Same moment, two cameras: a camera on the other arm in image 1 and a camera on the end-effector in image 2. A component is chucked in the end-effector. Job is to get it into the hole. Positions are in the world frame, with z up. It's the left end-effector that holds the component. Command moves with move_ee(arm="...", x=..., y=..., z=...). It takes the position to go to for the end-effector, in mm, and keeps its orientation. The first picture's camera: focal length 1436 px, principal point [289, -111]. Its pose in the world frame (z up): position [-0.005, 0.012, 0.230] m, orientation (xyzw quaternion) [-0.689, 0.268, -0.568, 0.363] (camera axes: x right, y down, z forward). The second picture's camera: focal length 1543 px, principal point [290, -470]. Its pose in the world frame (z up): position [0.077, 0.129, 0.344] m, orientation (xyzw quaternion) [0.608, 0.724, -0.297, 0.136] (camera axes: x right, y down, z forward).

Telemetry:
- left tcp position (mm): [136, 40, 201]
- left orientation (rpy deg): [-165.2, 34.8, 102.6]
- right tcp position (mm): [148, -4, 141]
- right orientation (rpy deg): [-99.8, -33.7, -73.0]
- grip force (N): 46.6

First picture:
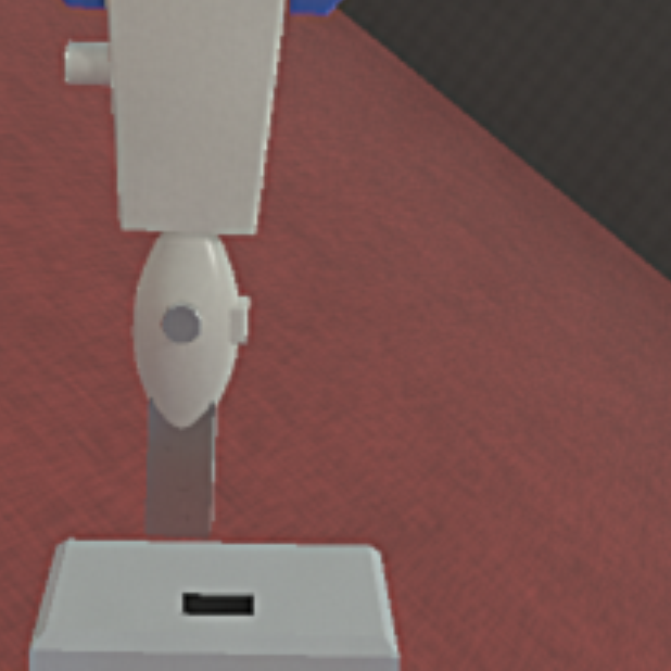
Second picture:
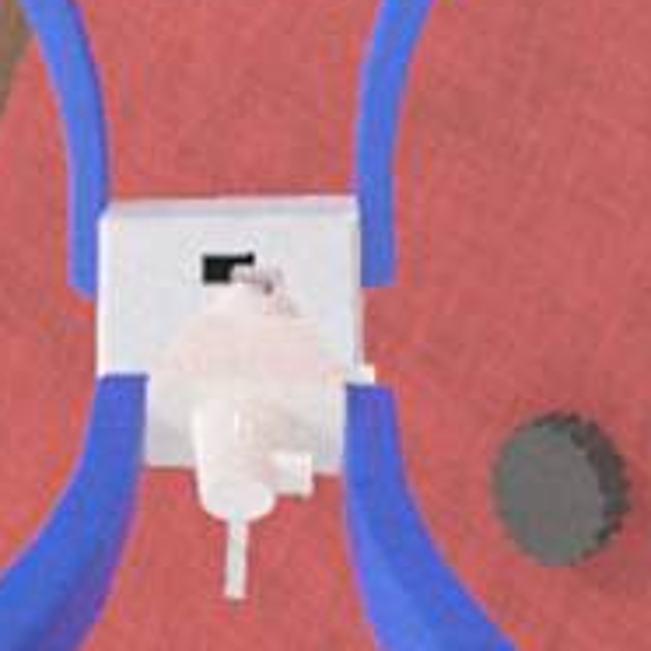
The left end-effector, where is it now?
[136, 40, 201]

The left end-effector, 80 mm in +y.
move_ee(arm="left", x=136, y=120, z=201)

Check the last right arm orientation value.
[-99.8, -33.7, -73.0]
